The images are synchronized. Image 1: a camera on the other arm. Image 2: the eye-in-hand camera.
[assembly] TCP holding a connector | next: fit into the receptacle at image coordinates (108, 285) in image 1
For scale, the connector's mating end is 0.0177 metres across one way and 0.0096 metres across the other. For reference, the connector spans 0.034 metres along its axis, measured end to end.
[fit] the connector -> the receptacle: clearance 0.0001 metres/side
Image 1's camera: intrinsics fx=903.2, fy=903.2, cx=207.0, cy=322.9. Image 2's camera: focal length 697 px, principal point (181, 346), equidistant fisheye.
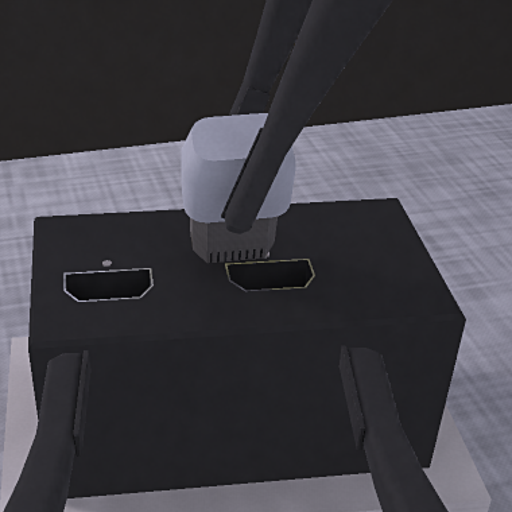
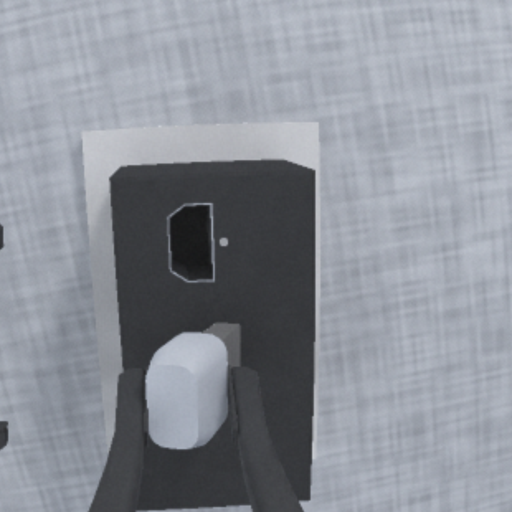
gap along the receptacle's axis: 5 mm
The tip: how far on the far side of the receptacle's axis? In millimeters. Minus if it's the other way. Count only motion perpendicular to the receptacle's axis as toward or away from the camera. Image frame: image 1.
+8
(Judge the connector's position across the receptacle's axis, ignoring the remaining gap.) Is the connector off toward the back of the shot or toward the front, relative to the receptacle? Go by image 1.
Toward the back
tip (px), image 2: (221, 358)
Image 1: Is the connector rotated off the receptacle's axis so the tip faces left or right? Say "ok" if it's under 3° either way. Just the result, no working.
ok
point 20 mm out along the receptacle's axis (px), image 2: (194, 260)
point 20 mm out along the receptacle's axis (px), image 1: (103, 203)
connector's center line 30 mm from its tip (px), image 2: (178, 401)
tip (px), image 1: (233, 243)
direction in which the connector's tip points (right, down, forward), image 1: [-0.01, 0.51, 0.86]
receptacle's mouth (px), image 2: (191, 243)
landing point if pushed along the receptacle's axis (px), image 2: (219, 352)
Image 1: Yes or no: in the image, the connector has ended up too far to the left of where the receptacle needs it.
No
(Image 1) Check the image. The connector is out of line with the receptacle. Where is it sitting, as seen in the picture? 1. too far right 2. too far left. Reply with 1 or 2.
1
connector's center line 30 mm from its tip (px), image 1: (238, 149)
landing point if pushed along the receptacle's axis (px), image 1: (232, 261)
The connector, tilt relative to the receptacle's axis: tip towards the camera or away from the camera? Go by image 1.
away
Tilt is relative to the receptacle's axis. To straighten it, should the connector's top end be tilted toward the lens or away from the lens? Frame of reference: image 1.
Away from the lens, 21 degrees.
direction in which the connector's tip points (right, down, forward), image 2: [0.34, -0.27, 0.90]
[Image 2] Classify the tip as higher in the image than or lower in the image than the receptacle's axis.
lower
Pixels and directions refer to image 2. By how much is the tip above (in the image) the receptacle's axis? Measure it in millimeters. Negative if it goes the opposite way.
-27
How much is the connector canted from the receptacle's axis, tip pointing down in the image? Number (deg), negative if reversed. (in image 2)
+2
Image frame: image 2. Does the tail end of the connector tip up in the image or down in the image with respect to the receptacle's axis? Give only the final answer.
up
